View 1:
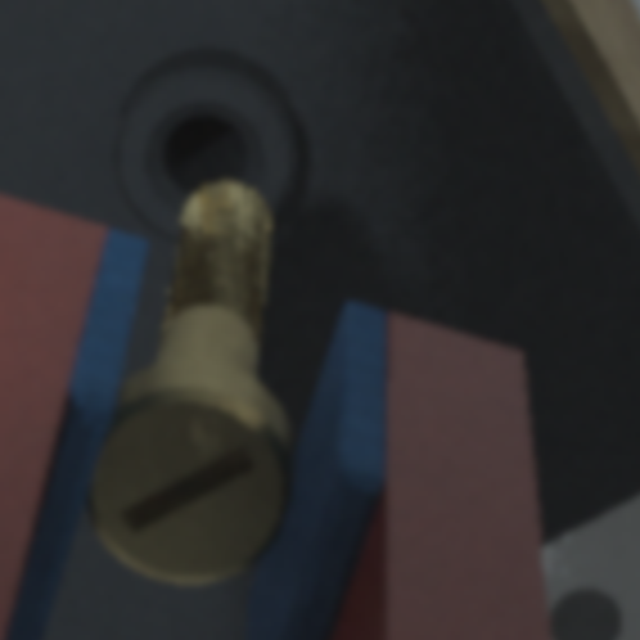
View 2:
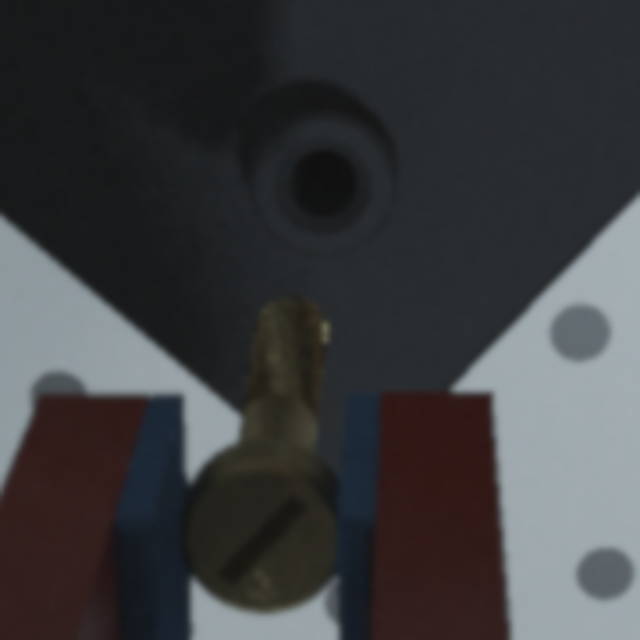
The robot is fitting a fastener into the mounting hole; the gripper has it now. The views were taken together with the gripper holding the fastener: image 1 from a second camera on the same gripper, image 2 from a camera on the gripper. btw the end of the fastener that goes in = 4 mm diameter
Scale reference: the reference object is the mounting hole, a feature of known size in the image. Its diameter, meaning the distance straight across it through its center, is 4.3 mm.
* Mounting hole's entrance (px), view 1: [204, 160]
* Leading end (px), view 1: [227, 223]
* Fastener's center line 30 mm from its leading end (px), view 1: [189, 472]
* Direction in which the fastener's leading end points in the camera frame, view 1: [0.05, -0.42, 0.91]
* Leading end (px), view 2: [292, 328]
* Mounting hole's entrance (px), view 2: [322, 187]
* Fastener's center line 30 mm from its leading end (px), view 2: [264, 526]
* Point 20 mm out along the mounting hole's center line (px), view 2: [311, 289]
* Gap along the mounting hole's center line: 19.0 mm
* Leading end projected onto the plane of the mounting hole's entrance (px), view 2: [304, 228]
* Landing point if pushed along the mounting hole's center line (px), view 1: [242, 118]
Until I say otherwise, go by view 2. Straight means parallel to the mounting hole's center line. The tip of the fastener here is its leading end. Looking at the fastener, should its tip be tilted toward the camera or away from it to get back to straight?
toward
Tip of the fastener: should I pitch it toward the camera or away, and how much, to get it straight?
Toward, 1.6°
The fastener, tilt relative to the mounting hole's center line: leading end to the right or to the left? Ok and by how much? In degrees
Right, 0.2 deg
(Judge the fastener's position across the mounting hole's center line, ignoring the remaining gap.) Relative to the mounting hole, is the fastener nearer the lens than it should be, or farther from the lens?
Farther
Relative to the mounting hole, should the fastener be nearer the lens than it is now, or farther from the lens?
Nearer
